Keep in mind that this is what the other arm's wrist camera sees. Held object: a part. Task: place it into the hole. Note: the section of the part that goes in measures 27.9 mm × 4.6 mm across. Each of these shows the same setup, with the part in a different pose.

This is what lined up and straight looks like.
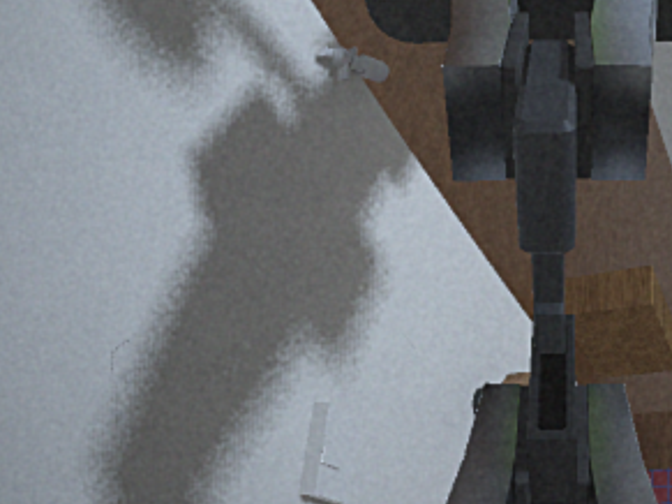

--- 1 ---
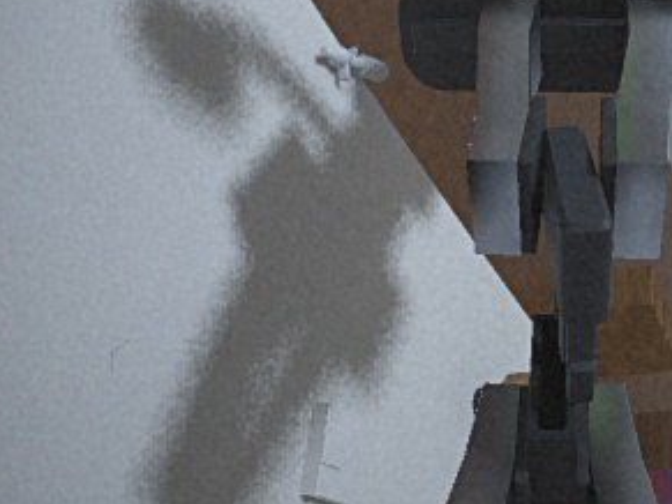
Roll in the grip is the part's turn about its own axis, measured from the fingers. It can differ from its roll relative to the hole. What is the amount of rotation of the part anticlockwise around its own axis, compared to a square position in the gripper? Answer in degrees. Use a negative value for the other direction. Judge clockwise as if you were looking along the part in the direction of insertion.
10
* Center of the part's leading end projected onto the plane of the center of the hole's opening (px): [572, 354]

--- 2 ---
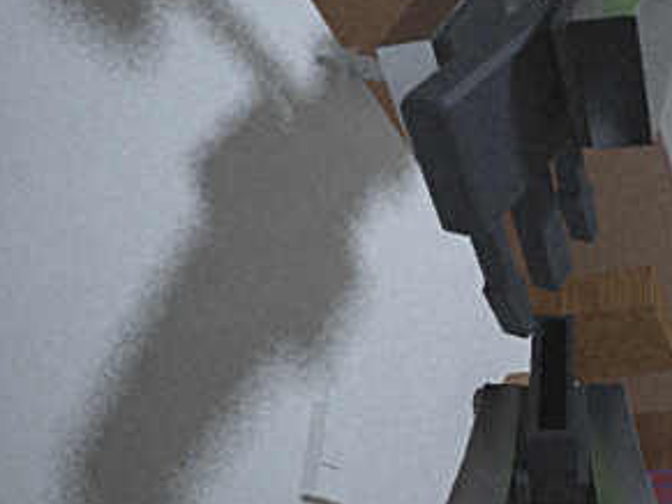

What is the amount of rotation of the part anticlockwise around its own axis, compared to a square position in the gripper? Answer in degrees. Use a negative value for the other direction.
-18
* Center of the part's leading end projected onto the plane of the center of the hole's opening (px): [555, 383]

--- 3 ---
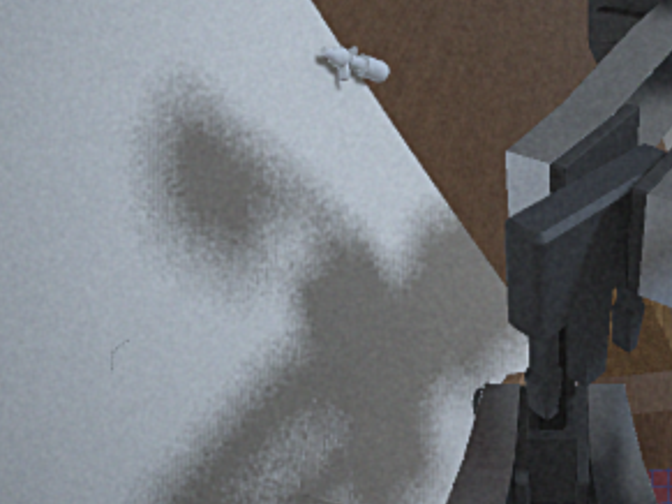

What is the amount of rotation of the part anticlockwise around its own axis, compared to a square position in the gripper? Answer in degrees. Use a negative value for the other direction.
-12
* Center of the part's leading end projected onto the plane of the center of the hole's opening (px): [585, 383]

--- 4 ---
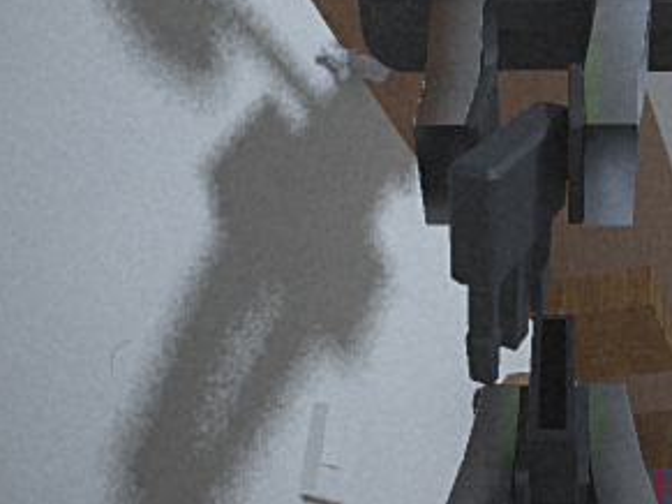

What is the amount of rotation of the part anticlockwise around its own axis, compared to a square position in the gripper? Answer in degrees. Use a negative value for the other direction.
-20
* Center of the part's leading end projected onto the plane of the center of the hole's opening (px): [512, 365]
